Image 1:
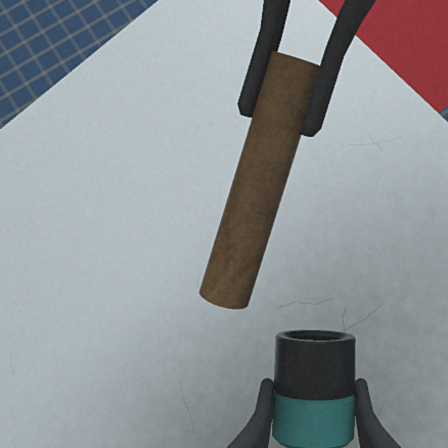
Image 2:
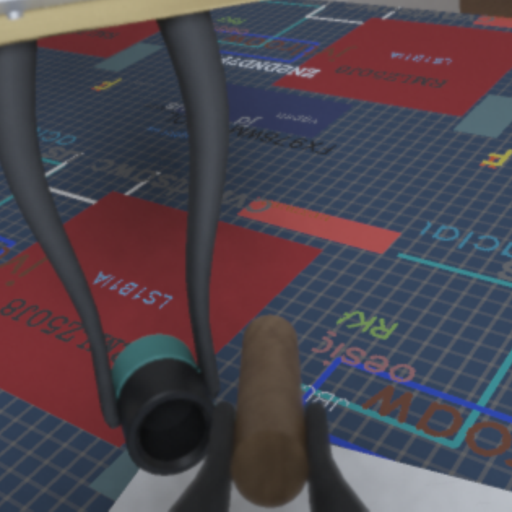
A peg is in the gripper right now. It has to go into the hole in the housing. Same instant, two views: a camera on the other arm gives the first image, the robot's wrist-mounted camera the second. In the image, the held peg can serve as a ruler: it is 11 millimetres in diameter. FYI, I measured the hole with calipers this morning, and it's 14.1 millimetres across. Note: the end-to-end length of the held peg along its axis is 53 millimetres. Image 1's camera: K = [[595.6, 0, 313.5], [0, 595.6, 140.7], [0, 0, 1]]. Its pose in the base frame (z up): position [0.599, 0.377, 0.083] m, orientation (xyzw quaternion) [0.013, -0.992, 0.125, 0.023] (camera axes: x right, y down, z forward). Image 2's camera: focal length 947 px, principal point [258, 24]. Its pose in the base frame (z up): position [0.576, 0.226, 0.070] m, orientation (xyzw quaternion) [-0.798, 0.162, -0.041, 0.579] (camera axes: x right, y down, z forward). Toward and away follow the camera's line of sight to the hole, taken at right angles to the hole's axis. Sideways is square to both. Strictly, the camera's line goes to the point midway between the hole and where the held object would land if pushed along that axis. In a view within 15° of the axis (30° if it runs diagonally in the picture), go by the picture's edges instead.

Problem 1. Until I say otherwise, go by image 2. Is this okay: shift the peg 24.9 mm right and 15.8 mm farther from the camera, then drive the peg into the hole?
Not yet. That move goes the wrong way. Tilt the peg's back end 12° right and 18° farther from the camera, pivoting on its tip. Move the peg 24.9 mm left and 15.8 mm farther from the camera. Then slide it straight in.

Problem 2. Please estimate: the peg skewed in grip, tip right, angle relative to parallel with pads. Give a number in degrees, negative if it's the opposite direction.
0
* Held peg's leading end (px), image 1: [223, 297]
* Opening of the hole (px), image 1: [315, 335]
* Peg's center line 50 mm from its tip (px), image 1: [293, 73]
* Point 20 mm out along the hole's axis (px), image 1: [317, 252]
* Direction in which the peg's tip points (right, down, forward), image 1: [-0.30, 0.95, 0.08]
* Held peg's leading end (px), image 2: [270, 342]
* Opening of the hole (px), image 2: [174, 434]
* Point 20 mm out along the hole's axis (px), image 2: [196, 498]
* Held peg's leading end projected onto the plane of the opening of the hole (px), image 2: [254, 316]
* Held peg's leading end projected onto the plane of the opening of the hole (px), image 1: [221, 348]
